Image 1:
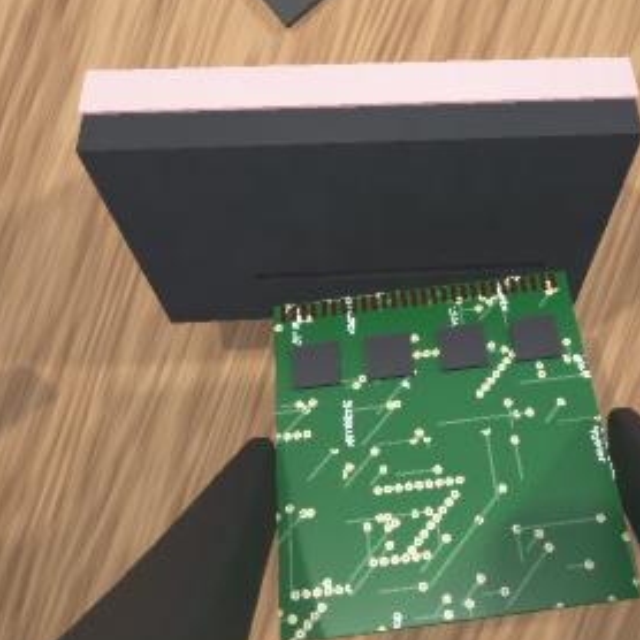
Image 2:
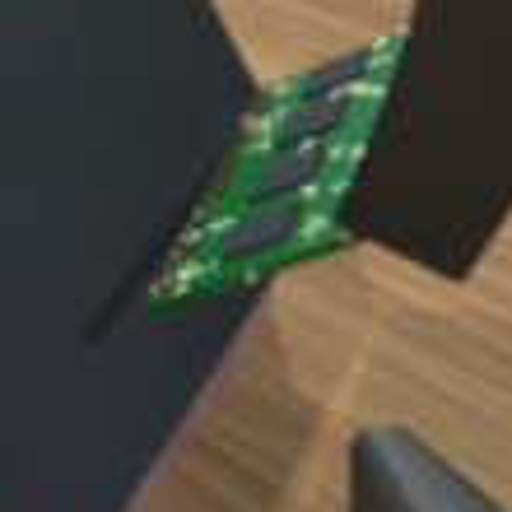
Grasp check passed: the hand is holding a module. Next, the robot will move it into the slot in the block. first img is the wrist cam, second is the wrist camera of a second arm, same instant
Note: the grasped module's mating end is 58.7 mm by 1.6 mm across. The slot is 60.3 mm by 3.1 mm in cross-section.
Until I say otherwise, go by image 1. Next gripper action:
Swing the module's rear end 3 deg to the left, pivoting on its leading end. Twist it 4 deg clockwise, as seen from its rear end. Move the module 3 mm to the left and 2 mm away from the viewer. Then slide it straight in.
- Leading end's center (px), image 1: (419, 290)
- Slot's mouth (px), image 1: (405, 271)
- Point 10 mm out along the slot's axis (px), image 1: (407, 313)
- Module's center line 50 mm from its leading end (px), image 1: (452, 542)
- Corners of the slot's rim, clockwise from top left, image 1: (257, 274), (549, 261), (546, 269), (259, 282)
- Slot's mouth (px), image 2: (177, 227)
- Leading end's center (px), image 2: (211, 190)
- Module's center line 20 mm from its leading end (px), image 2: (343, 139)
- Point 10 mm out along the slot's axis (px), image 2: (239, 205)
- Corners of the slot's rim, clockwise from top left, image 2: (245, 123), (254, 142), (94, 353), (81, 331)
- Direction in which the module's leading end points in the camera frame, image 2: [-0.77, 0.32, 0.56]
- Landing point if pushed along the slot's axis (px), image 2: (175, 202)
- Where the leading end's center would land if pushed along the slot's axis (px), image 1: (417, 264)

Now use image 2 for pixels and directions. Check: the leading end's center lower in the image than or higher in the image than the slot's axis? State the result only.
Higher

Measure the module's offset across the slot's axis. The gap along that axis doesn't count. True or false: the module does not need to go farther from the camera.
True
